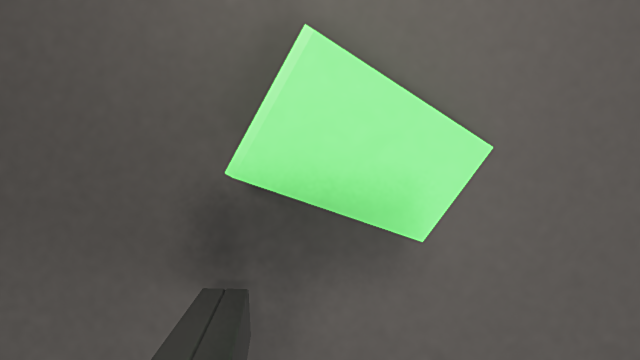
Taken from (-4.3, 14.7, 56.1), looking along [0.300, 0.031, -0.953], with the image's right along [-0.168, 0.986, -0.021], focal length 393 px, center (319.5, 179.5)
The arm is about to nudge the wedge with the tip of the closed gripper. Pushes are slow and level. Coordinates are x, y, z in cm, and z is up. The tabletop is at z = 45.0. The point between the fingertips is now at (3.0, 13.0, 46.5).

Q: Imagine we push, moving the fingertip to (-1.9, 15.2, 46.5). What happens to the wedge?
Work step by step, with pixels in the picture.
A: The push goes from (228, 309) to (333, 158).
In the picture, it goes mostly up.
The center of mass is at (348, 136).
The push's line passes through the center of mass.
Pushing up, through the center of mass, slides it with almost no turn.
Answer: It slides along with almost no turn.
